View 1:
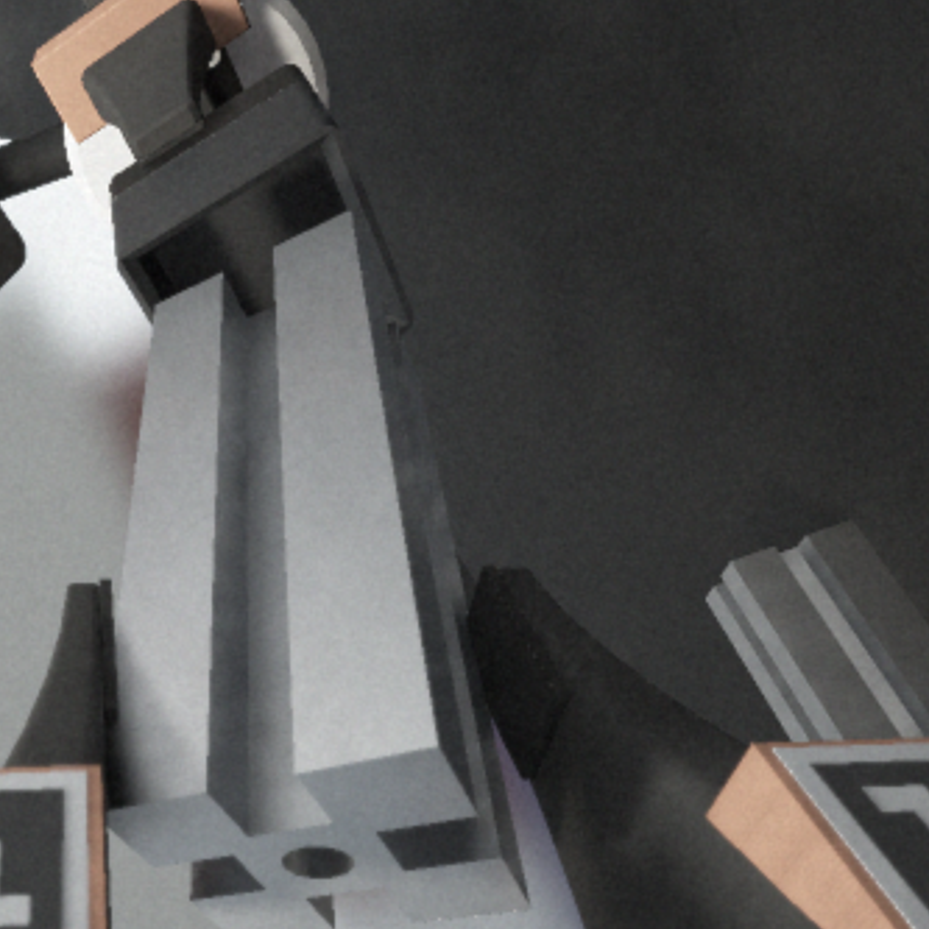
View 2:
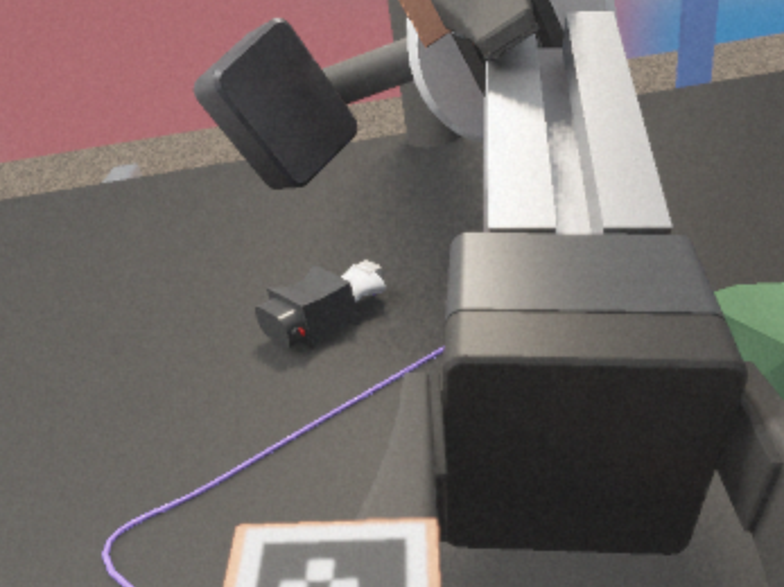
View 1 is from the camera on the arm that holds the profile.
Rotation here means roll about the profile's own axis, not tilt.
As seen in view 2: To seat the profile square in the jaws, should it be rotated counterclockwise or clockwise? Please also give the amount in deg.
Counterclockwise, 30°
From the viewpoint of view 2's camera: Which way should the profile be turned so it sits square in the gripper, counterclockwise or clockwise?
Counterclockwise
